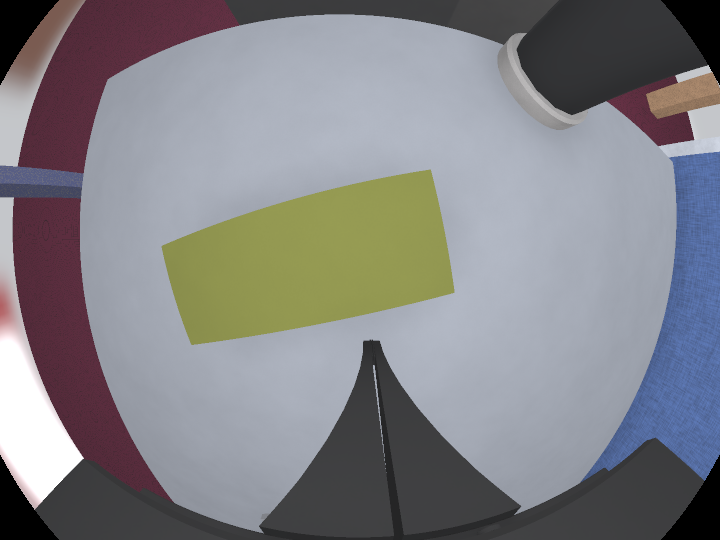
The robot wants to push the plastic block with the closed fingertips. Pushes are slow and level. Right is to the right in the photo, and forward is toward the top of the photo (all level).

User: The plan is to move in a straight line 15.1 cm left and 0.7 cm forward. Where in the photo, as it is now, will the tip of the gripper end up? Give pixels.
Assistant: (167, 322)

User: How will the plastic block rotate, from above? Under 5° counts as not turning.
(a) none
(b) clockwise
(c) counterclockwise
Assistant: a

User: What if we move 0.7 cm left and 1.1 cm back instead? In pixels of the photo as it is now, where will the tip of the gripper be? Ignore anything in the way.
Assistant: (359, 359)

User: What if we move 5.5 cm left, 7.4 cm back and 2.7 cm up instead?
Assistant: (288, 451)
